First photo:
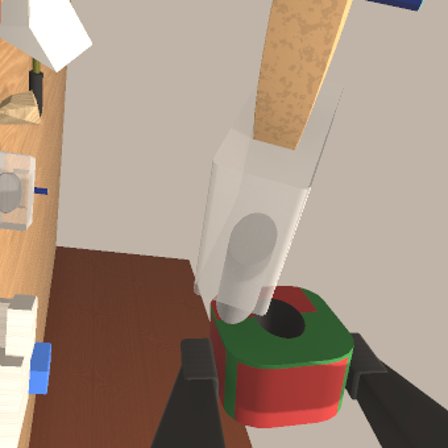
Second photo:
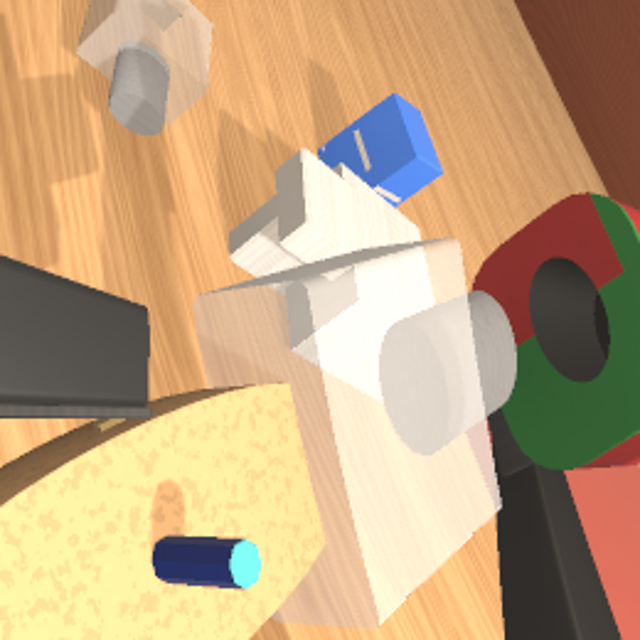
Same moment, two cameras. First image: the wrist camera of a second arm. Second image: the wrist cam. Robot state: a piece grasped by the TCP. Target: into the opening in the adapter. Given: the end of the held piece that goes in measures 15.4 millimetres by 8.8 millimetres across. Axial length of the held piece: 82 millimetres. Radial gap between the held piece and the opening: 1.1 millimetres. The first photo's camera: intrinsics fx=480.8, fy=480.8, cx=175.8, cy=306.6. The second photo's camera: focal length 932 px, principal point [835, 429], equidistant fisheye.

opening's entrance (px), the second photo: [568, 318]
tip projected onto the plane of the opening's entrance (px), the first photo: [235, 318]
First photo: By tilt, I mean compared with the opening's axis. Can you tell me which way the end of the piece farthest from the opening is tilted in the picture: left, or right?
Right
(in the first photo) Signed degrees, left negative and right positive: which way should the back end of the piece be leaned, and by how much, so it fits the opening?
-9°
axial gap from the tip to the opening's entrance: 5.2 mm
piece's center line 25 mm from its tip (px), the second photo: [385, 404]
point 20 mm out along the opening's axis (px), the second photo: [467, 300]
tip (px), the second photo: [486, 349]
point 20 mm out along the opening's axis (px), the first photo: [287, 236]
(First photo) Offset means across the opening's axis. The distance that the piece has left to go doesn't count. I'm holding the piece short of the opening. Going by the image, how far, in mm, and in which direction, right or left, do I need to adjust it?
9.7 mm, right
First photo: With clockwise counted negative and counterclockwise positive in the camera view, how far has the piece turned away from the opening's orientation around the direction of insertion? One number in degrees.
-28°
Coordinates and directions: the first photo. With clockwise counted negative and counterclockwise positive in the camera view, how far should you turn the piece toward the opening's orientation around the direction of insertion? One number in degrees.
+28°
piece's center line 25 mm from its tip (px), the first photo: [259, 213]
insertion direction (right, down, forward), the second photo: [0.31, 0.00, 0.95]
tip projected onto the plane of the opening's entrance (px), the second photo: [511, 352]
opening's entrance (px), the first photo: [278, 317]
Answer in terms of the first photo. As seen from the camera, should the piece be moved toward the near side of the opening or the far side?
far
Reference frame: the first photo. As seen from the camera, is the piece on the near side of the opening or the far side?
near
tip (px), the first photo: [237, 299]
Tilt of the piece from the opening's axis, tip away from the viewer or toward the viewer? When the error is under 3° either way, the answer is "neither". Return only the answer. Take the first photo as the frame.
away
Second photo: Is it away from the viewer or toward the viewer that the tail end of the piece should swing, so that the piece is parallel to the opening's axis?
away
